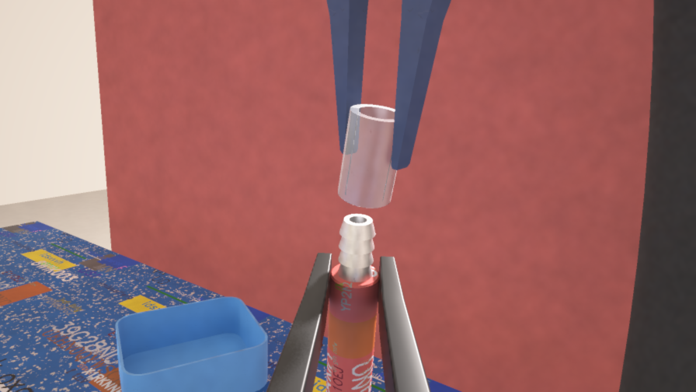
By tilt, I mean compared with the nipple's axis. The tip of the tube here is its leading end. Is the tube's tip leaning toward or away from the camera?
It's leaning away from the camera.
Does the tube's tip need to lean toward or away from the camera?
It needs to lean toward the camera.
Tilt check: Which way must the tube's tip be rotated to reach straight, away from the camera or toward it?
The tip must be rotated 5° toward the camera.
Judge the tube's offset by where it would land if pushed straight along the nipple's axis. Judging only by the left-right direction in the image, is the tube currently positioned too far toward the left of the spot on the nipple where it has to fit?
No
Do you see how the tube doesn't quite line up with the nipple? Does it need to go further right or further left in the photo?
It needs to go further left.
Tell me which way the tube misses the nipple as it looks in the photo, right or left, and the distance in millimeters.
Right, 1.6 millimeters
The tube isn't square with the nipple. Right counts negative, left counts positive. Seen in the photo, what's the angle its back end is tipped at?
-6°
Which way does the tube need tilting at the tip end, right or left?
Right
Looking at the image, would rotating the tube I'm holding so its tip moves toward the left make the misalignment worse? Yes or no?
Yes
